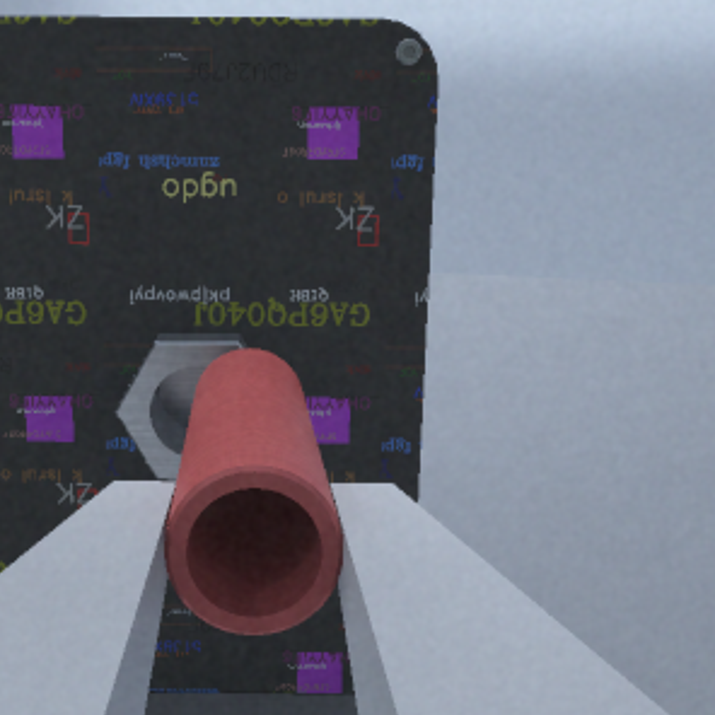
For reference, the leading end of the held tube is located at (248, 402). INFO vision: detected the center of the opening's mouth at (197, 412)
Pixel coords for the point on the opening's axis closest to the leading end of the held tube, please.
(188, 454)

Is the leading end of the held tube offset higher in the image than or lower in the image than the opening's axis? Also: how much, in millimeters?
8.1 mm higher

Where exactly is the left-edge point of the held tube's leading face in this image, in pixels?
(194, 402)

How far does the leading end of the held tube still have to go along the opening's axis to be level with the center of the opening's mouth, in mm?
Unclear from nearly end-on: roughly 18 to 38 mm. A look from the side would help.

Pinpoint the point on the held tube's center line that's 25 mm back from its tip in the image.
(250, 442)

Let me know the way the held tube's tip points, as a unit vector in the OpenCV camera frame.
[-0.01, -0.23, 0.97]

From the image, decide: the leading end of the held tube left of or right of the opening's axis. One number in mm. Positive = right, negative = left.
9.2

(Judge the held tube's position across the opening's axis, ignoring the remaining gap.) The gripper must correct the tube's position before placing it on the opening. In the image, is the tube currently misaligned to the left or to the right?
To the right

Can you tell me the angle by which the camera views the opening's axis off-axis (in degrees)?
14

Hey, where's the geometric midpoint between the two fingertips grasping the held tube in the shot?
(253, 498)

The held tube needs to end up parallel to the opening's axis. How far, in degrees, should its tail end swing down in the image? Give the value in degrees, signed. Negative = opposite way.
1

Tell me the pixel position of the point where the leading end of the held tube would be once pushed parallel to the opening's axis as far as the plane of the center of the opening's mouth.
(249, 367)

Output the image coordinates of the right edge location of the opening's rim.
(244, 412)
